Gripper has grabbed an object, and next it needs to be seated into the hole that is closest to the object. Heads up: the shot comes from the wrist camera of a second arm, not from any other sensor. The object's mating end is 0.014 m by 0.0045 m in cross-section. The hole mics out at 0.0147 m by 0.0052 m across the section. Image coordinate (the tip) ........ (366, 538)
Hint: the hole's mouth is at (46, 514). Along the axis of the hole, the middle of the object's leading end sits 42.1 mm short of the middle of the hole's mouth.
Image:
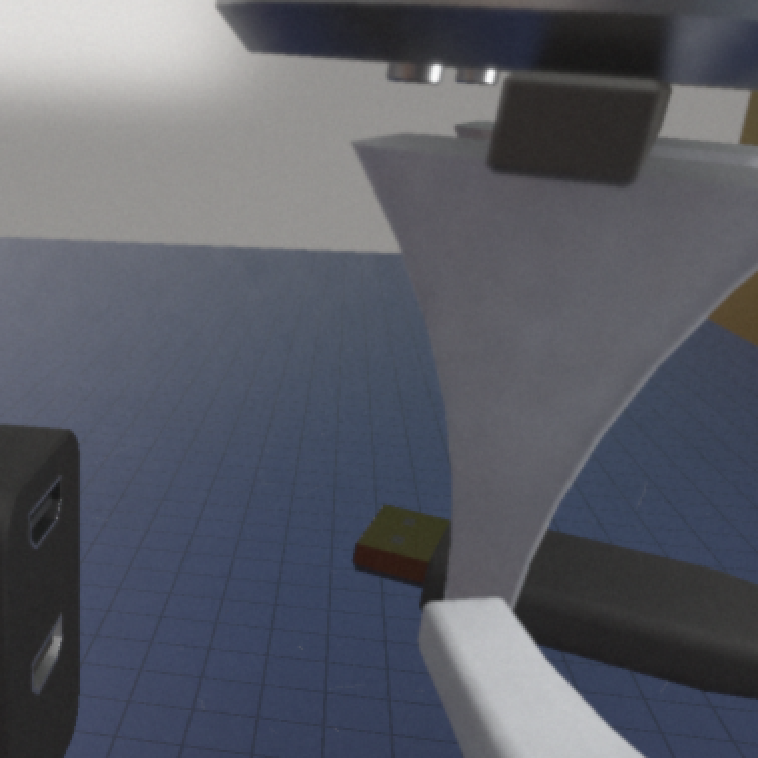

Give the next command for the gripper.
Swing the object's back end 9° toward the top of the picture and 12° to the far side, pivoting on its tip. Turn it 2° clockwise, as seen from its back end. Shift the object 0.001 m toward the bottom of the picture and 0.001 m to the far side. Then slide it straight in.
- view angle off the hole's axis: 75°
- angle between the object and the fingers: 90°
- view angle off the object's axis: 81°
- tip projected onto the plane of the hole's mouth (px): (45, 508)
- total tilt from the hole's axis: 15°
